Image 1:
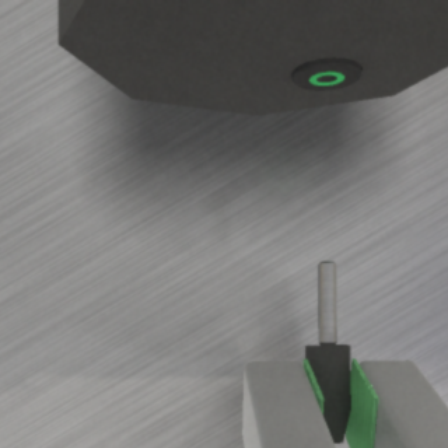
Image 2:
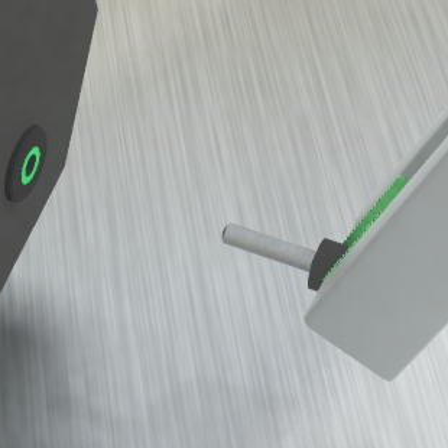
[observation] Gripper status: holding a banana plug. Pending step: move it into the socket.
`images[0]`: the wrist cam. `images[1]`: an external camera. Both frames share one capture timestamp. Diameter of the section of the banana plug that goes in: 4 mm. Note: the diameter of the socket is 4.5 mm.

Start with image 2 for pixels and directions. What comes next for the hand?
It's lined up and straight, so slide it straight in.
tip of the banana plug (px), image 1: (327, 261)
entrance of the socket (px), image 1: (326, 78)
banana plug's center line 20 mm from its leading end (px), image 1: (327, 354)
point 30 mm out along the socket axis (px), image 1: (327, 218)
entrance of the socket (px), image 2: (30, 165)
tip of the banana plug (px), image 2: (224, 232)
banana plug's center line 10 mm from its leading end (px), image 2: (275, 249)
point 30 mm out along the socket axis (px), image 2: (177, 215)
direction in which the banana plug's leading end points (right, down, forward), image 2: [-0.93, -0.29, 0.22]
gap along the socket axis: 39 mm
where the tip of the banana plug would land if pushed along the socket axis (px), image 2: (29, 166)
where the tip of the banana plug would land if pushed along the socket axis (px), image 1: (325, 78)
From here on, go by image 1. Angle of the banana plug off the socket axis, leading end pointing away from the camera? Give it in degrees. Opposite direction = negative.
0
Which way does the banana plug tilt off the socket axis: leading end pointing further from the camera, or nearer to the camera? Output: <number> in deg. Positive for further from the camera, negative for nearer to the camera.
0
